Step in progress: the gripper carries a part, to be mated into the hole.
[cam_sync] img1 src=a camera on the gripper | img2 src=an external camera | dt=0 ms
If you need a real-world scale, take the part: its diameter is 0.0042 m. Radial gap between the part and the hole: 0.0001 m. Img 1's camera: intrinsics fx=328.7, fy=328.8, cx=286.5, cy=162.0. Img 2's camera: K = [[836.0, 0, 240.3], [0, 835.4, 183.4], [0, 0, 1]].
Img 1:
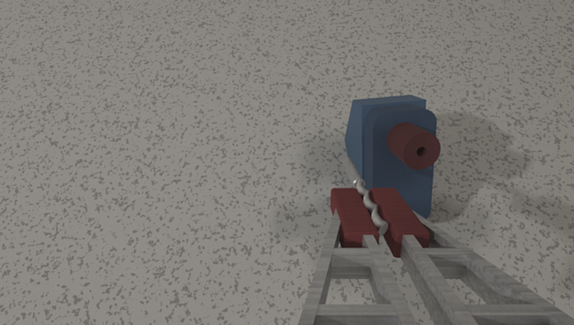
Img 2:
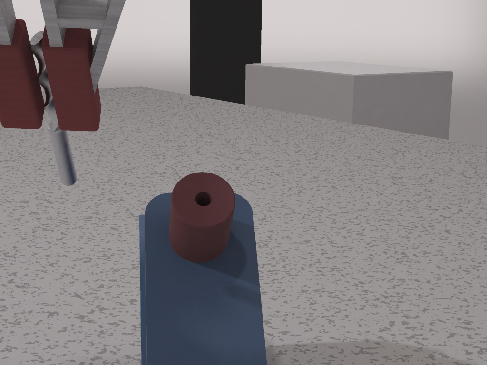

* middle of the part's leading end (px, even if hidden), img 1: (347, 161)
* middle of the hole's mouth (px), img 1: (421, 151)
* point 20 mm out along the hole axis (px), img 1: (443, 166)
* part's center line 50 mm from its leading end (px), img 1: (377, 219)
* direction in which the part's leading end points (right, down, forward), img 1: [0.00, -0.32, 0.95]
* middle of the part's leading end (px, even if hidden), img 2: (68, 179)
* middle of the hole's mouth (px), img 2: (203, 199)
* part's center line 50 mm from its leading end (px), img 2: (41, 55)
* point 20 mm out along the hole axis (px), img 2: (208, 159)
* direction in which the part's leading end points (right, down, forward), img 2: [-0.06, 0.51, 0.86]
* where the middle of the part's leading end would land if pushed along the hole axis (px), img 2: (71, 195)
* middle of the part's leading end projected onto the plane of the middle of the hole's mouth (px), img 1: (343, 155)
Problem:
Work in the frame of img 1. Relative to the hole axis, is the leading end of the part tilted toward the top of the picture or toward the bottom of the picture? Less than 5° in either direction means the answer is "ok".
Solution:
ok
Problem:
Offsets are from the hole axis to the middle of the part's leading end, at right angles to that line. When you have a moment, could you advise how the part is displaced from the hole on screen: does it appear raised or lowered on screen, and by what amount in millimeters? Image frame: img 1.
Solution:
Lowered, 1.3 mm
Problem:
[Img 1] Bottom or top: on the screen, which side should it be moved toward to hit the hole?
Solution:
top
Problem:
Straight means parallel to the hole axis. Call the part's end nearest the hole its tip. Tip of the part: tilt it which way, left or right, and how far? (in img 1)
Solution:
2° to the left
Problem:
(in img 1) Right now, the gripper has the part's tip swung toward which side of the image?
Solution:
Right
